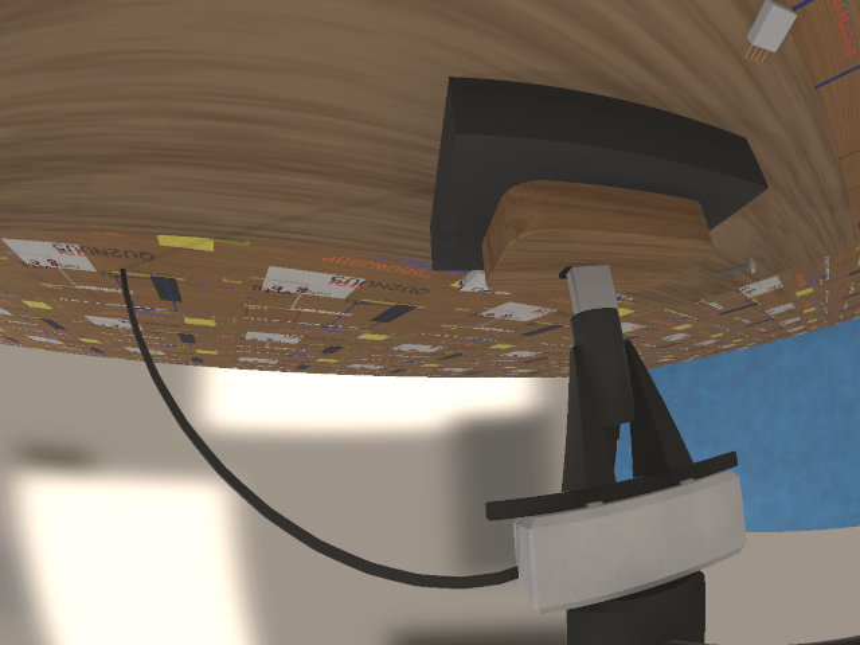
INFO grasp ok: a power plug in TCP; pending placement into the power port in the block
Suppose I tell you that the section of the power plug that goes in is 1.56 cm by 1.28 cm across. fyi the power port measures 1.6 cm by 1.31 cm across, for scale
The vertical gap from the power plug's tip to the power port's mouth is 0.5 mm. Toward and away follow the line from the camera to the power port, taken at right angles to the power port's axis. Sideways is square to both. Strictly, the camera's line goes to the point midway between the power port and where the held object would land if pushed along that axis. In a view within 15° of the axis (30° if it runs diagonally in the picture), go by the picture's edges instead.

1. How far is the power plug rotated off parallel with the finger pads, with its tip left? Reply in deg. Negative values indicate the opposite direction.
1.0

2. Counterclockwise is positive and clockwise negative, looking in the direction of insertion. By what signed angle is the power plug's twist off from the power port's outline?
+6.5°

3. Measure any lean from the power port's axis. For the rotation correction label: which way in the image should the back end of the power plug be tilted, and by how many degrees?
Left, 2.3°

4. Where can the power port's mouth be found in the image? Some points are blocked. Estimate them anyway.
(577, 273)

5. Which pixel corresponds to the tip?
(585, 271)

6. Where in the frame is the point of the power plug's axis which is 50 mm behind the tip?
(607, 399)

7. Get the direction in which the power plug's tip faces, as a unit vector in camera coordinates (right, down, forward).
[-0.08, -0.96, 0.25]

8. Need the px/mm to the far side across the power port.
0.8

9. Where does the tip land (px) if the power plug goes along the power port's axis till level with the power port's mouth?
(585, 270)

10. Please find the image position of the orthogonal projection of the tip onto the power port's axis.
(578, 274)
